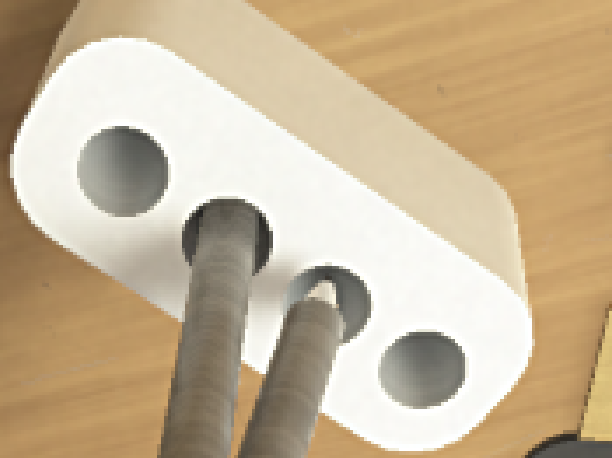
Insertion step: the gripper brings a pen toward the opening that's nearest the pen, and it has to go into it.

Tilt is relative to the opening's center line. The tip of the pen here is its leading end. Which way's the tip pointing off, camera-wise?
Toward the camera.
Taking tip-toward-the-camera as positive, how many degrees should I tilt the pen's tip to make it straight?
-3 degrees
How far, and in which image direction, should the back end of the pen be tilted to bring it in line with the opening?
8° to the right
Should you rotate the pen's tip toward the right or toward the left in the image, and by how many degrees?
Toward the left, 8°
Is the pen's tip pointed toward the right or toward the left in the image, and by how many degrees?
Toward the right, 8°
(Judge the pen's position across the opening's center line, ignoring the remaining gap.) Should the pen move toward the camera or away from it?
away
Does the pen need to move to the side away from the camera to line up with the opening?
Yes
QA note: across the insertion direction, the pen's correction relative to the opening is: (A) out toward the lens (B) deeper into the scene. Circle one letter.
B
